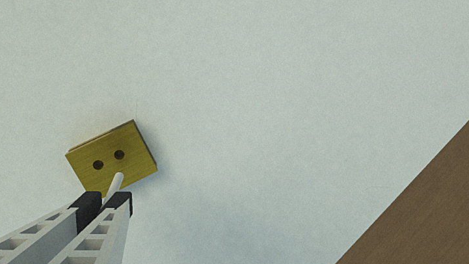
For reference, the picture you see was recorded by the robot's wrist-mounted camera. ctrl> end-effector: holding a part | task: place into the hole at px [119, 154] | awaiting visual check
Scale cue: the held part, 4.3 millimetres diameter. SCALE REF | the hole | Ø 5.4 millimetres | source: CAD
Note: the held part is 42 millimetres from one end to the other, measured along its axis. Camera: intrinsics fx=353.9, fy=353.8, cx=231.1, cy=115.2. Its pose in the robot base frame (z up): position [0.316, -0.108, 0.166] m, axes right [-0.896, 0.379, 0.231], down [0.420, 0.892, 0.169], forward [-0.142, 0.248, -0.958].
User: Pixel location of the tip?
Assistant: (119, 176)

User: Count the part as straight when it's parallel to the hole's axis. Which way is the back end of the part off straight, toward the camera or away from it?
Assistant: Away from the camera, by 6°.

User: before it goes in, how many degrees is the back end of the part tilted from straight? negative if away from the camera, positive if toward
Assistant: -6°

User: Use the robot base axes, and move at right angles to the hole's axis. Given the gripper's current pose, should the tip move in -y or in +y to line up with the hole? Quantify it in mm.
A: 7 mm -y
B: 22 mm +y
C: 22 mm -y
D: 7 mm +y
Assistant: A

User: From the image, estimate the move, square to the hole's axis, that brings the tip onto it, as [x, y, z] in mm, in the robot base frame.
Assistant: [-2.6, -7.4, 0.0]

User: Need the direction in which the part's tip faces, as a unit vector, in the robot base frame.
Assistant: [-0.12, -0.04, -0.99]

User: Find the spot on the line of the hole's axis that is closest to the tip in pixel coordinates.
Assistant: (117, 161)

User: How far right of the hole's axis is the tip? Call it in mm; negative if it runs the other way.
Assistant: +3

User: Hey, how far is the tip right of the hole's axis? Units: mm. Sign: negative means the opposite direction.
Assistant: +3

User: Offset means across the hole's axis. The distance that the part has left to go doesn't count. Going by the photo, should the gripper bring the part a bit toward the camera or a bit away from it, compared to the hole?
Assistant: A bit toward the camera, 7 mm.

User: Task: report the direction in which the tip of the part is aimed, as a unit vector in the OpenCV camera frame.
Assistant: [-0.13, -0.26, 0.96]

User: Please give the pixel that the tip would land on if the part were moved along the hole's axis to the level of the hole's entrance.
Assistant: (120, 168)

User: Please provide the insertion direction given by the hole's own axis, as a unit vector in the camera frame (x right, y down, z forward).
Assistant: [-0.23, -0.17, 0.96]

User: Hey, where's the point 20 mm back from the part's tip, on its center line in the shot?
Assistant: (111, 194)

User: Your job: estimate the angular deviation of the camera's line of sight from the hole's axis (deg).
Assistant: 16 degrees
